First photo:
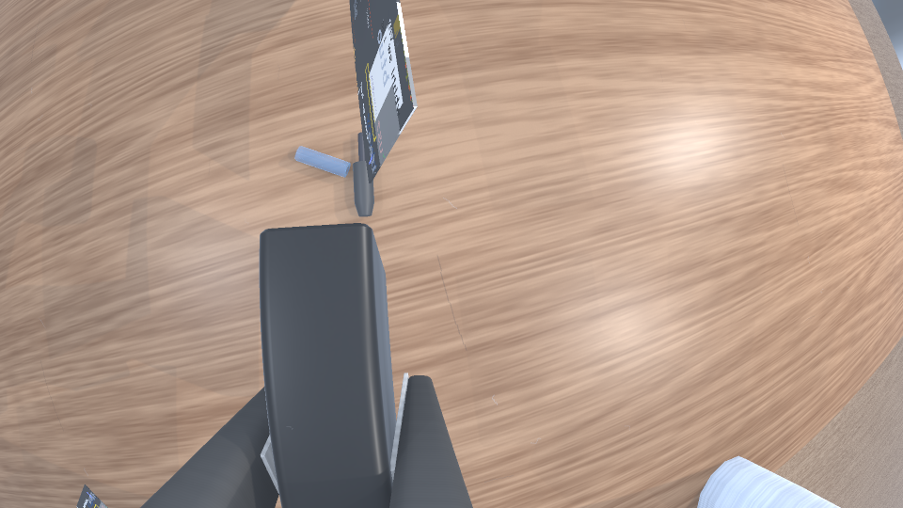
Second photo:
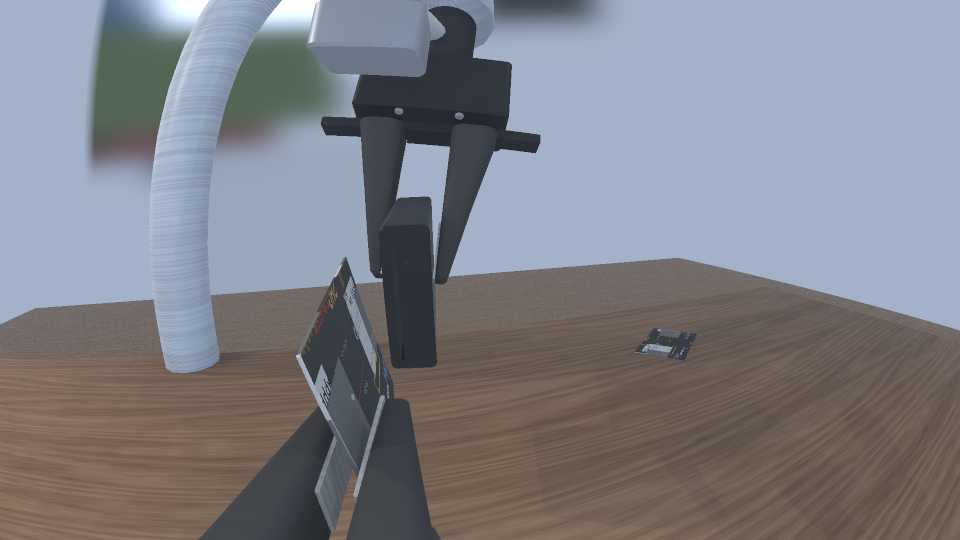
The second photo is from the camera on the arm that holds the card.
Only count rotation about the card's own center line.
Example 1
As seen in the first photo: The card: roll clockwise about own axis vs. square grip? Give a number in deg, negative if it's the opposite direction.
15.7
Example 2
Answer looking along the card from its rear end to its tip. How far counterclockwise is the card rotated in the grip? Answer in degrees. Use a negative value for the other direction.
15.7
